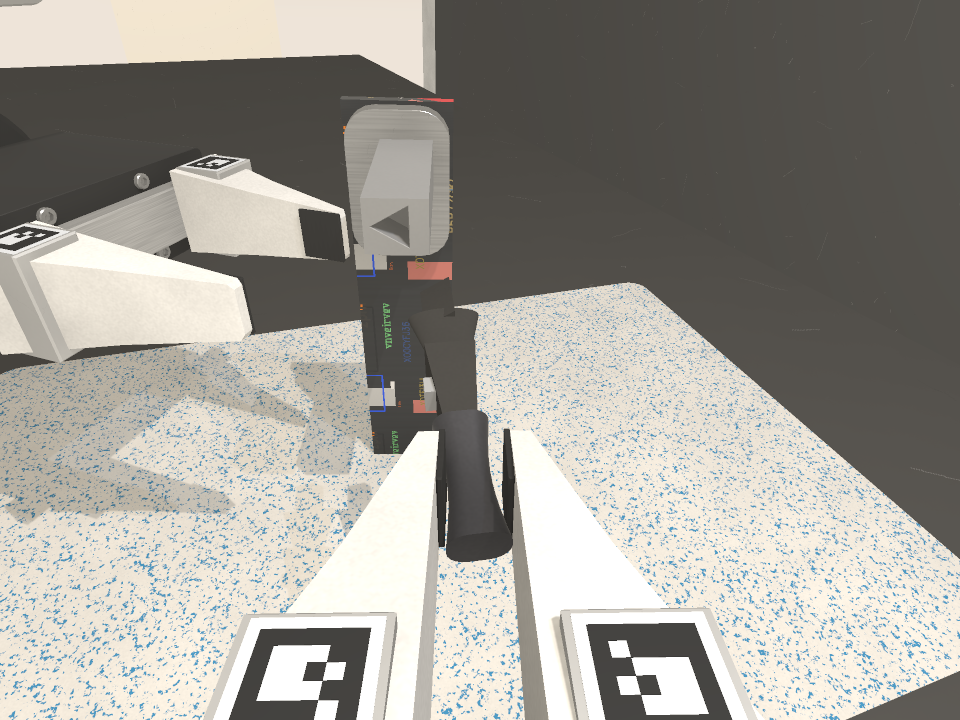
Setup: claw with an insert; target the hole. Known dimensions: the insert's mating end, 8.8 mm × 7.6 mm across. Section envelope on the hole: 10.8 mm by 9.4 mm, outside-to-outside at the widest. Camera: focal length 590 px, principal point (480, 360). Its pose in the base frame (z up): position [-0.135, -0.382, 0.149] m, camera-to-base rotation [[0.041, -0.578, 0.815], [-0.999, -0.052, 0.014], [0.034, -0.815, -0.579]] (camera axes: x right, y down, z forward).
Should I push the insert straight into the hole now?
No. Swing the insert's tail end 7° left and 7° toward the camera, pivoting on its leading end. Move the insert 12.4 mm left and 15.1 mm toward the camera. Then guide it straight in.
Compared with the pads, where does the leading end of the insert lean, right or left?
Left
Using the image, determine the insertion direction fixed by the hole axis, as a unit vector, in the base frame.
[1.00, 0.09, 0.00]
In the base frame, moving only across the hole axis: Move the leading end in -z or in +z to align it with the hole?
+z
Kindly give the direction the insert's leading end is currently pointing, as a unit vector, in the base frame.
[0.97, 0.19, 0.14]
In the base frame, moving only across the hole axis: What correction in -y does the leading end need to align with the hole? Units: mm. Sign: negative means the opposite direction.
-10.6
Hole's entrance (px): (395, 227)
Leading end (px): (439, 290)
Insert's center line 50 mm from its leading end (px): (462, 439)
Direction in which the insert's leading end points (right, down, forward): [-0.14, -0.68, 0.72]
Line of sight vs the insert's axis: 37°
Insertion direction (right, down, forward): [-0.05, -0.58, 0.81]
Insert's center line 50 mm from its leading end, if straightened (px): (436, 416)
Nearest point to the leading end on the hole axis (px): (395, 230)
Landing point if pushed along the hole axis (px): (439, 286)
